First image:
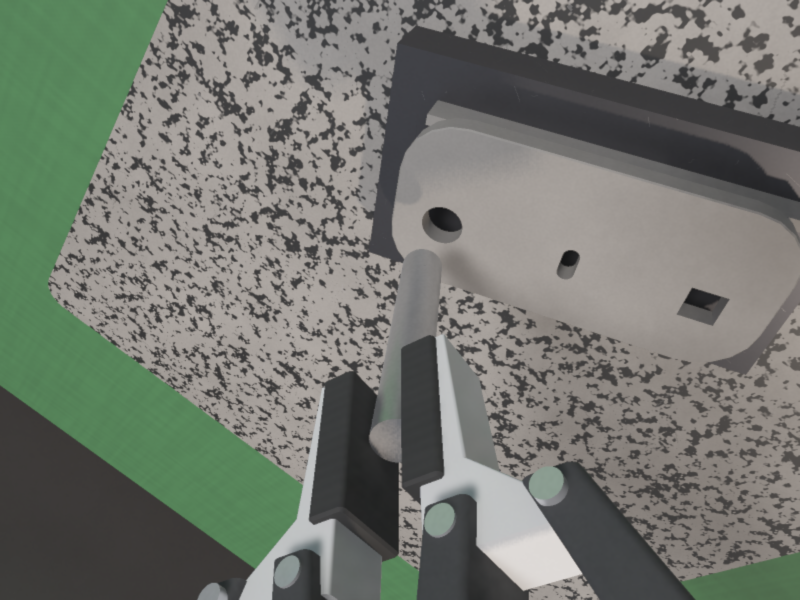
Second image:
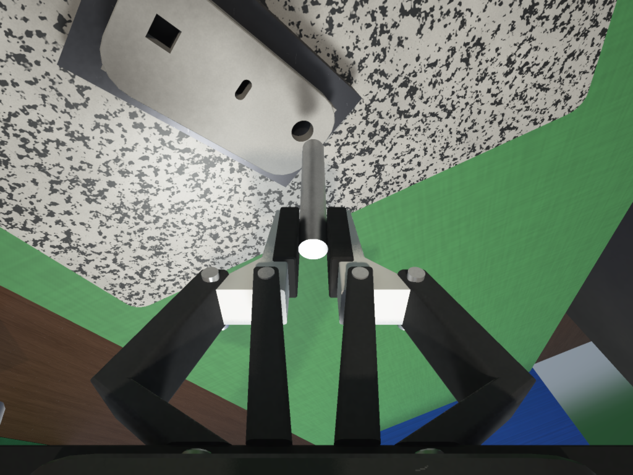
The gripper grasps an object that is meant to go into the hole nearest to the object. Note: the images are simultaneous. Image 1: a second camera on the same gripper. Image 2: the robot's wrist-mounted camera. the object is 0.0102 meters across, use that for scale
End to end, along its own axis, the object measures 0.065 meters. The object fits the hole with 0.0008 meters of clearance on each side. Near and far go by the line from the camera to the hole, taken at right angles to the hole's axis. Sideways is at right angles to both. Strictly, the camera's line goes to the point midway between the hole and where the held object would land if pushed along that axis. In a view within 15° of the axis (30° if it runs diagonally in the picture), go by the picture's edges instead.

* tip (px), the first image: (422, 266)
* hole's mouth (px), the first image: (441, 225)
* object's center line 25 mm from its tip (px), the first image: (415, 318)
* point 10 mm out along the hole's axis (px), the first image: (431, 244)
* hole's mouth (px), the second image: (302, 131)
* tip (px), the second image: (313, 148)
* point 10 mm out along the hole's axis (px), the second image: (307, 141)
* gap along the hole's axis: 19.0 mm
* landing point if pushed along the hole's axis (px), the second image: (303, 129)
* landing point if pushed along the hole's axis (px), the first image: (442, 228)

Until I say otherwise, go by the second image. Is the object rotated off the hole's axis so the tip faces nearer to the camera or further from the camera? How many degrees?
further, 7°

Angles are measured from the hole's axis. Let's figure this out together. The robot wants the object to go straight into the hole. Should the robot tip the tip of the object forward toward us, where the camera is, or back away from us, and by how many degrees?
Forward toward us, 7 degrees.

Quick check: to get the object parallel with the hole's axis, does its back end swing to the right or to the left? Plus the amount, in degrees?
right, 14°

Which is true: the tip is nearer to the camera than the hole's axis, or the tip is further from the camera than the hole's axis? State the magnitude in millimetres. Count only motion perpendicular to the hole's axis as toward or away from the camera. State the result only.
nearer, 0.7 mm

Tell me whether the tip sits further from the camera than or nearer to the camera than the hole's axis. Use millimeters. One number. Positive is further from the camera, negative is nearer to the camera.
-0.7
